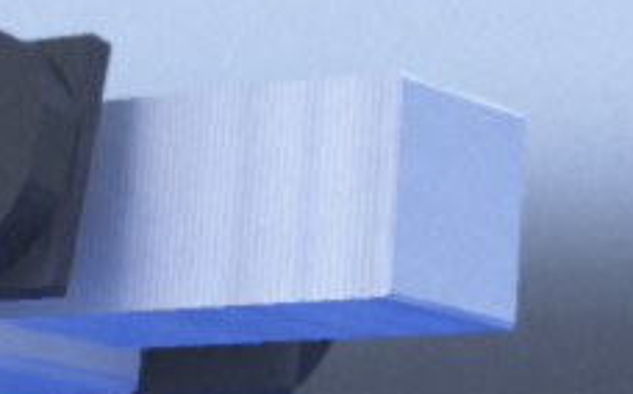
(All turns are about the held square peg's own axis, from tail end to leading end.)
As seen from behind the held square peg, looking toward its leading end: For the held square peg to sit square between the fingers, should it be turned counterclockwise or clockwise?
Counterclockwise

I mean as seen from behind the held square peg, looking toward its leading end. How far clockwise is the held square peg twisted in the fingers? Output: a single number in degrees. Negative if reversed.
8

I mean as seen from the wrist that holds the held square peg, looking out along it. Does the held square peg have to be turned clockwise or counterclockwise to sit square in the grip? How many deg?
8° counterclockwise
